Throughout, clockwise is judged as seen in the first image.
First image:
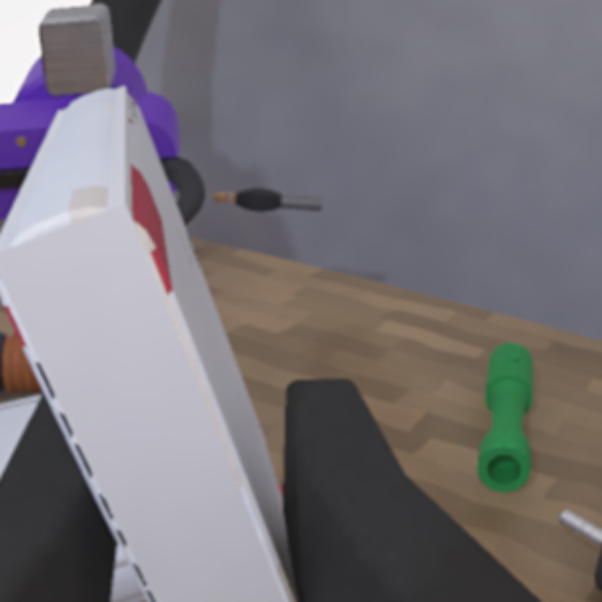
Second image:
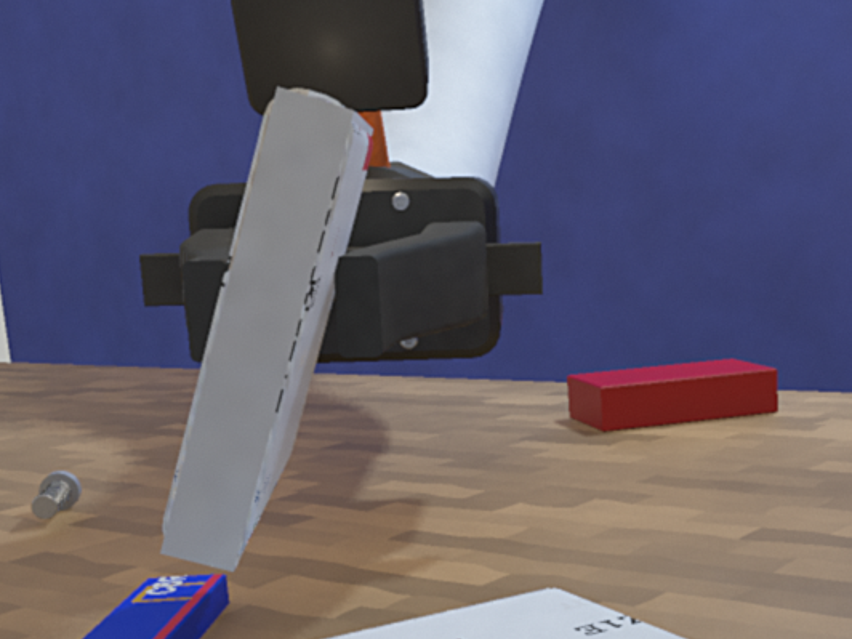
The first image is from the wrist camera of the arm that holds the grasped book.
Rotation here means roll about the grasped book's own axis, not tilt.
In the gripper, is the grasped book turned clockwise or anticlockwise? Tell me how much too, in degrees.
19° anticlockwise
